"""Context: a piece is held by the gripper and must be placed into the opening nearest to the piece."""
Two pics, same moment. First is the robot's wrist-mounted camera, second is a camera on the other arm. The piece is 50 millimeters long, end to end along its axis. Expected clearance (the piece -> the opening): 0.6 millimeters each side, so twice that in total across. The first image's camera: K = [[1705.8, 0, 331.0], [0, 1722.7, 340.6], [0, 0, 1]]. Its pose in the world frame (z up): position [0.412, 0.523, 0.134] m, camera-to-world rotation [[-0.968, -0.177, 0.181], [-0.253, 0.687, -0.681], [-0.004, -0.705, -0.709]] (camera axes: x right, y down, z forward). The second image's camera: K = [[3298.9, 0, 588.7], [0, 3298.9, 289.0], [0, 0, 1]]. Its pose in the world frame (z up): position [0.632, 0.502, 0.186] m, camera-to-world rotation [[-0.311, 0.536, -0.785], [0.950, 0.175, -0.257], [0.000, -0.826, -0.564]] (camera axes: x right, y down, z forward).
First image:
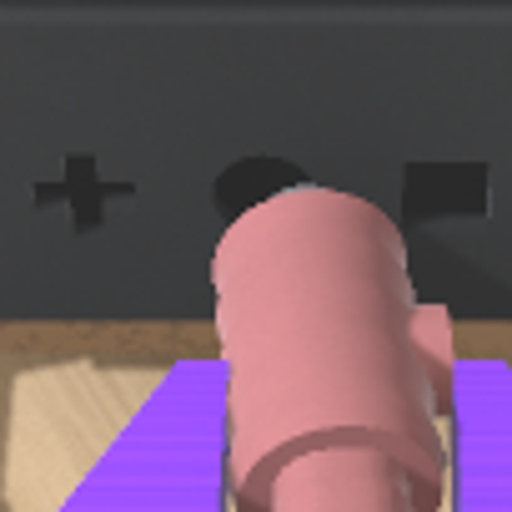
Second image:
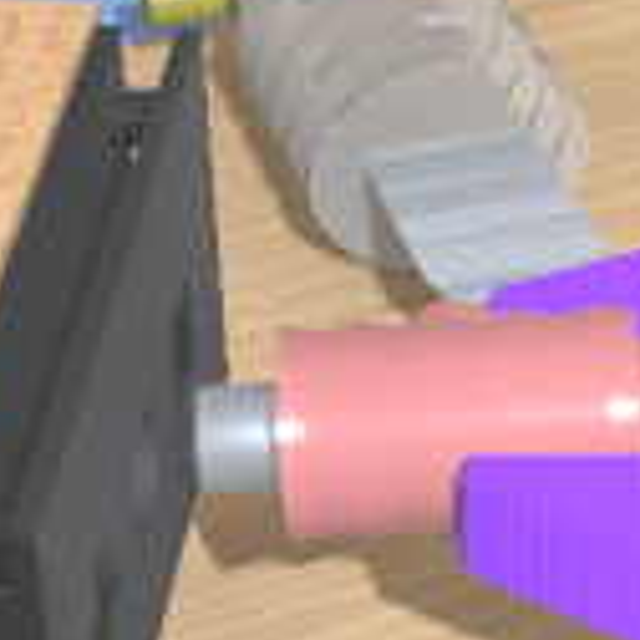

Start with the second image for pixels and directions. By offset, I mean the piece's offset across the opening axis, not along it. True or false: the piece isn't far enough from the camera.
False
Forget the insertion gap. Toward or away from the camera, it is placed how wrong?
Too far away from the camera
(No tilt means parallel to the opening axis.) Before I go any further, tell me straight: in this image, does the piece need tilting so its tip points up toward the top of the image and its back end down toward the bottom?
Yes
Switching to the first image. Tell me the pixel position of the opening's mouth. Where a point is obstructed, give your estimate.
[264, 196]
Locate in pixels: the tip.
[304, 221]
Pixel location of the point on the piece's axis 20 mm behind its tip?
[323, 369]
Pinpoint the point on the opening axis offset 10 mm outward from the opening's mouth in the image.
[260, 269]
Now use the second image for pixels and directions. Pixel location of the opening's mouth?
[145, 470]
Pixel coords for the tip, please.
[201, 439]
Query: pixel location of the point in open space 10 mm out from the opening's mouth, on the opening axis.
[273, 475]
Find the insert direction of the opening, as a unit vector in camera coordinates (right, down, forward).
[-1.00, -0.04, 0.05]
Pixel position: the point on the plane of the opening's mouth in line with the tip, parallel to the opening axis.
[154, 438]
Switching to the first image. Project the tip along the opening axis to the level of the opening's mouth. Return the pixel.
[304, 194]
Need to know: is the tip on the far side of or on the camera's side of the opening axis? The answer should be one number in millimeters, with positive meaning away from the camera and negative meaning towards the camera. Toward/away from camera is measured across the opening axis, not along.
-0.5
